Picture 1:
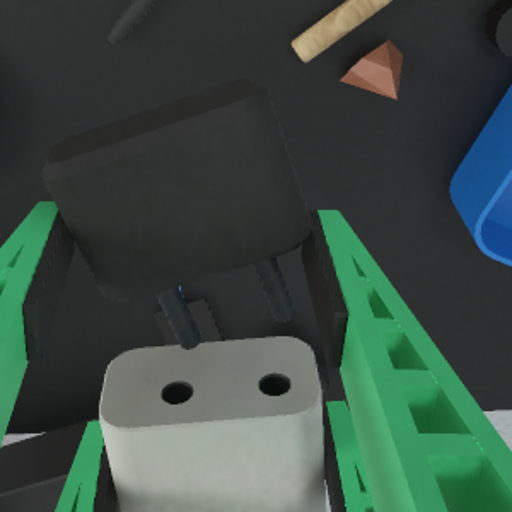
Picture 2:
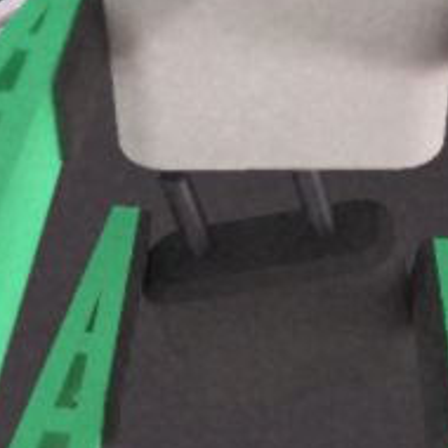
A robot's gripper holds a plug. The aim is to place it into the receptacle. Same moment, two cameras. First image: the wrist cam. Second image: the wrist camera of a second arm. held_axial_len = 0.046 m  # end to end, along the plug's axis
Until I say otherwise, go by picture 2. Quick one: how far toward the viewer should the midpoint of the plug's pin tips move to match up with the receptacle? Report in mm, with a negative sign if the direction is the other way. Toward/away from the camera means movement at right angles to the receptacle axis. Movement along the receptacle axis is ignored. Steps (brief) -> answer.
Picture 2: tip at [235, 161], receptacle at [258, 124]
Picture 1: tip at [238, 329], receptacle at [225, 388]
Let g be the gap along the axis, d the offset away from picture 2's camera, and s the offset to the right in picture 2
s ≈ -3.3 mm
In picture 2 it looks 5.1 mm out along the axis: 0.74 g - 0.67 d - 0.01 s = 5.1
In picture 1 it looks 10.5 mm out along the axis: 0.74 g + 0.67 d + 0.08 s = 10.5
Solving: g = 10.7 mm, d = 4.3 mm
Final answer: 4.3
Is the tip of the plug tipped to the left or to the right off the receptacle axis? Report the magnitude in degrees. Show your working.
Tip at [235, 161]
30 mm back along its center line: [284, 297]
If it were straight, that would be at [239, 299]
The difference has a component of 44.8 px to the right
At about 6.3 px/mm, that's 44.8 / 6.3 = 7.1 mm
Its rear end leans asin(7.1 / 30) = 14° that way, so its tip points to the left
Final answer: 14° left
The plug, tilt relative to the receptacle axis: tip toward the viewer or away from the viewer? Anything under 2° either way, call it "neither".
neither
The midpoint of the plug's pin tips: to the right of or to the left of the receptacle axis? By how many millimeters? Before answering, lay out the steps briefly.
Tip at [235, 161], receptacle at [258, 124]
Gap along the axis ≈ 10.7 mm
Pushed straight in, it lands at [234, 104]
Its miss has a component of 24.0 px to the left
Scale that way ≈ 7.35 px/mm
Offset = 24.0 / 7.35 = 3.3 mm
Final answer: 3.3 mm left
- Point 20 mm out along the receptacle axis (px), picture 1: [215, 304]
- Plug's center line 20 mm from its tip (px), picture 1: [202, 246]
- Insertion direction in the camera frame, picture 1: [0.09, 0.89, 0.45]
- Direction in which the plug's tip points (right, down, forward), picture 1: [0.33, 0.84, 0.44]
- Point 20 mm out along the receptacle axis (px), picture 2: [259, 228]
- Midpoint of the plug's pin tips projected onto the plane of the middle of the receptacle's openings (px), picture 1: [242, 372]
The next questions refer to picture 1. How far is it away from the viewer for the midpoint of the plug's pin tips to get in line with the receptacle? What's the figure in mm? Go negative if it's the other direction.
-3.9
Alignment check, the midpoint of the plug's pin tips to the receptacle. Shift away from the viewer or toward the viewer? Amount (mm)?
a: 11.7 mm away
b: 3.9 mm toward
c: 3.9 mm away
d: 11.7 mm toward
b
